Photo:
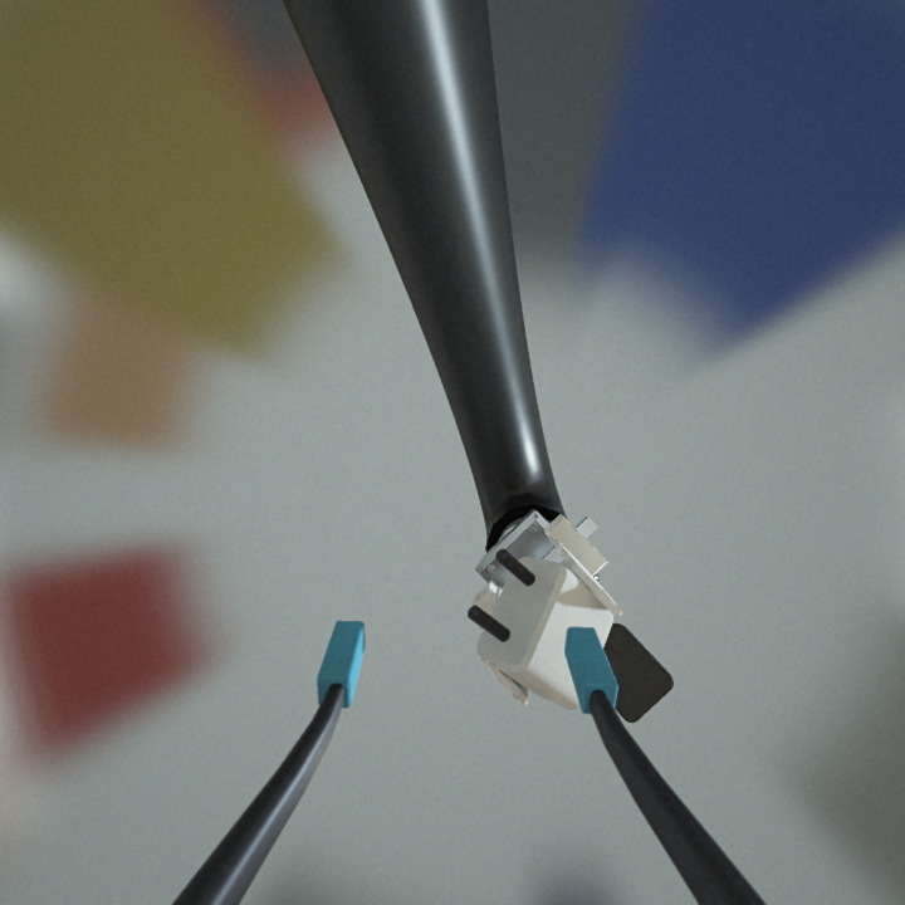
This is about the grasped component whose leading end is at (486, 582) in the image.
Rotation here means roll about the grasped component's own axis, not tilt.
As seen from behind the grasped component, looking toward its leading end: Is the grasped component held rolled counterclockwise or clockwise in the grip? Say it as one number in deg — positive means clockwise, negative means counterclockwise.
29
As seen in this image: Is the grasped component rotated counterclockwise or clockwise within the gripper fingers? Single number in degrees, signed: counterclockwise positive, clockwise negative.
29
